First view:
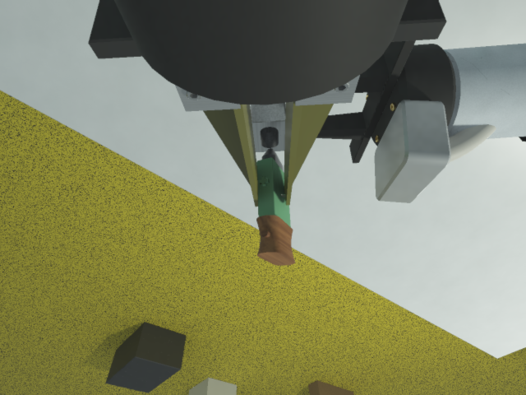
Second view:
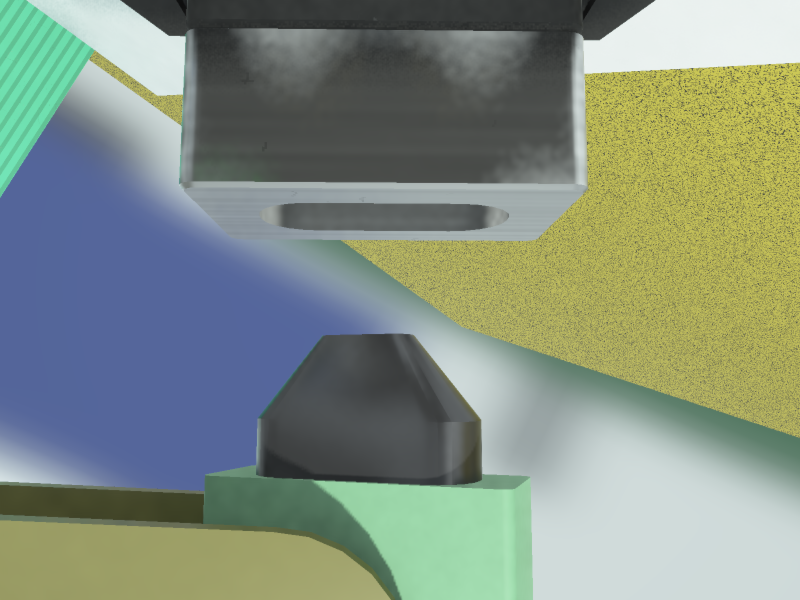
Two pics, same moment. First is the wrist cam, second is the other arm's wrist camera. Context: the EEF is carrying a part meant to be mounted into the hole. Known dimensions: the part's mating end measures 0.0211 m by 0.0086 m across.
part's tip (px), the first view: [272, 151]
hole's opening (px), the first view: [269, 138]
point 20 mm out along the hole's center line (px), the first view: [270, 164]
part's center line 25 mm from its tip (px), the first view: [273, 187]
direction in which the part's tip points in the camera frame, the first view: [-0.03, -0.92, 0.40]
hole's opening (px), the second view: [384, 218]
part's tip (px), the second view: [367, 335]
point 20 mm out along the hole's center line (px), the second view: [383, 427]
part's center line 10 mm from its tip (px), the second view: [366, 444]
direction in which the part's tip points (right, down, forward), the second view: [0.00, -0.99, 0.14]
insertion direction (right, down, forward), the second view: [0.00, -0.99, 0.14]
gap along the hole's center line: 11.5 mm
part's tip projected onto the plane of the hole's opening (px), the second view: [368, 215]
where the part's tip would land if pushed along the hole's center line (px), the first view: [271, 136]
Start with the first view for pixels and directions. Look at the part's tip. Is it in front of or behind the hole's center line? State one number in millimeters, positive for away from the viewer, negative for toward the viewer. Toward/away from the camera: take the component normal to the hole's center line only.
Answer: -1.5
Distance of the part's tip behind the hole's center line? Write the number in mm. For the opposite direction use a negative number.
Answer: -1.5
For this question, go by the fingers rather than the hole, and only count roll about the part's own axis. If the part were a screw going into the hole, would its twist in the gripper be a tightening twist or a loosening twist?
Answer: It would be a loosening twist of 20 degrees.
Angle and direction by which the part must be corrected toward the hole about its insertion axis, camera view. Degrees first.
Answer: 20° clockwise
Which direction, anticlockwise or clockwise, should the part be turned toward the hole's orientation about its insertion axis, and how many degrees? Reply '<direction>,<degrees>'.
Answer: clockwise,20
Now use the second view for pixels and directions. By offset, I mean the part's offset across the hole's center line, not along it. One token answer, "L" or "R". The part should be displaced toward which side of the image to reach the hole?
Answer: R
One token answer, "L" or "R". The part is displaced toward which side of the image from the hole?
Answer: L
